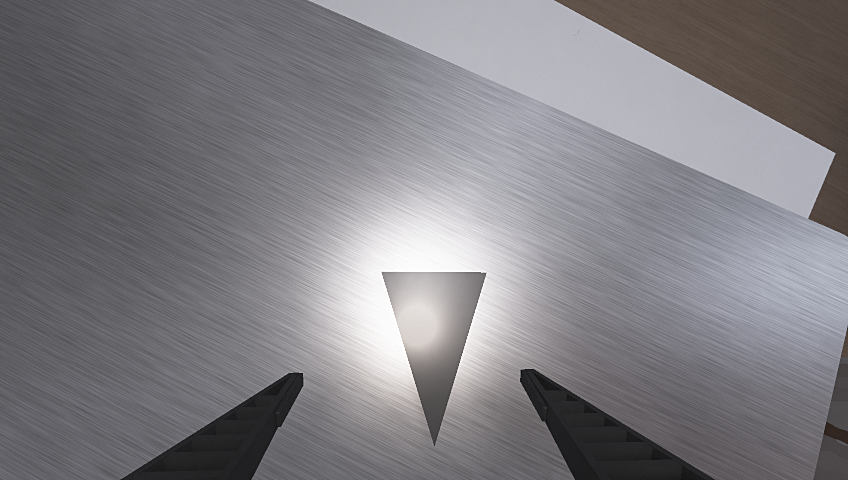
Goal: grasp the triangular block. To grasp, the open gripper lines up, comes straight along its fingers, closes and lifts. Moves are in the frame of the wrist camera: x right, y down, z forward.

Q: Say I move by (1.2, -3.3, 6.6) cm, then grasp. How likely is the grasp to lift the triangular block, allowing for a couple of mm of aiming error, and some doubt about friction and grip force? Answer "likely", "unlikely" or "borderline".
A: borderline

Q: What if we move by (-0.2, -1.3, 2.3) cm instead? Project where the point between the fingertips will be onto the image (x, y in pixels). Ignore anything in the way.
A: (411, 331)

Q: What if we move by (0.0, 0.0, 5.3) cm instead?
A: (415, 342)
